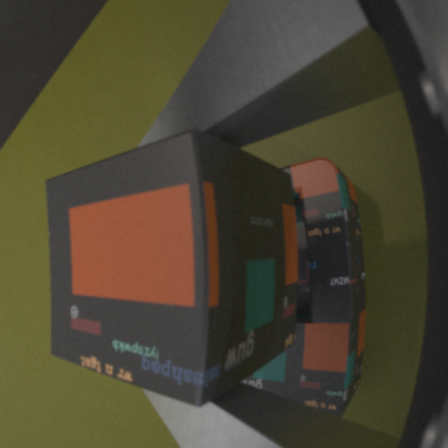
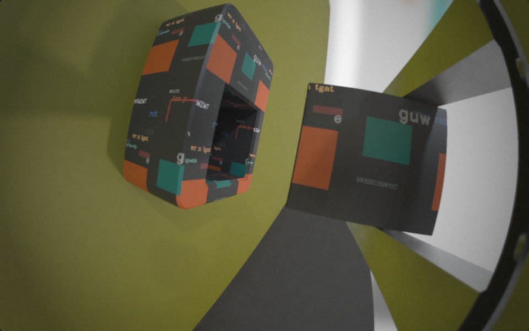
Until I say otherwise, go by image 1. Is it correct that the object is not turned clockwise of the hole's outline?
No
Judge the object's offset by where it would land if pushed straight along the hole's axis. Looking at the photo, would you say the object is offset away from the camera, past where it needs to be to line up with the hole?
No
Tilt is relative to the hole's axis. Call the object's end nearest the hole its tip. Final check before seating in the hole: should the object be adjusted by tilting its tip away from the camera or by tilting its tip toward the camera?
It should be adjusted by tilting its tip 2° toward the camera.
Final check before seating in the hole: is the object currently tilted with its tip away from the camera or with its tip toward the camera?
It is tilted with its tip 2° away from the camera.
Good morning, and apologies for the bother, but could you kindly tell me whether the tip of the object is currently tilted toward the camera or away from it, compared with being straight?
Away
